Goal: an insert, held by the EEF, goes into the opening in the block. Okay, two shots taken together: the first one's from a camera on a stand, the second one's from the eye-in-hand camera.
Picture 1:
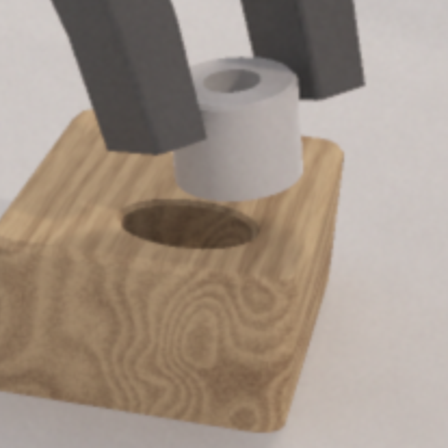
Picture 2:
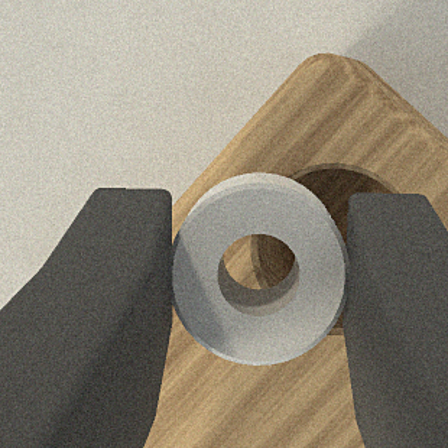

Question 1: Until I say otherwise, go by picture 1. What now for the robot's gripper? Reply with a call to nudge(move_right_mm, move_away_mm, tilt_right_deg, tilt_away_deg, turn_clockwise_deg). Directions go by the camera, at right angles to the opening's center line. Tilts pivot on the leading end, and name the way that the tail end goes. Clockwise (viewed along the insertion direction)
nudge(-7.3, -4.7, 9, 7, 0)
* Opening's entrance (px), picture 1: [187, 223]
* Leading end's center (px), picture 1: [238, 172]
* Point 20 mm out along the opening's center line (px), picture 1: [199, 105]
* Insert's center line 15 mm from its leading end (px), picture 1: [232, 88]
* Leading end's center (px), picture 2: [259, 253]
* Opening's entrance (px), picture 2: [334, 249]
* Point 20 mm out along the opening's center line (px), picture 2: [311, 275]
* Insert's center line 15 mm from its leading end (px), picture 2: [258, 273]
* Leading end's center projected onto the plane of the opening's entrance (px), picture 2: [271, 244]
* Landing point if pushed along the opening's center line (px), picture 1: [233, 217]

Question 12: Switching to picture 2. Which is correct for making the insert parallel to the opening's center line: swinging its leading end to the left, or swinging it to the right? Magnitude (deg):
Right, 12°

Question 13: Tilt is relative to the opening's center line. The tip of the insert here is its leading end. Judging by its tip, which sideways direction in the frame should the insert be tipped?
Right
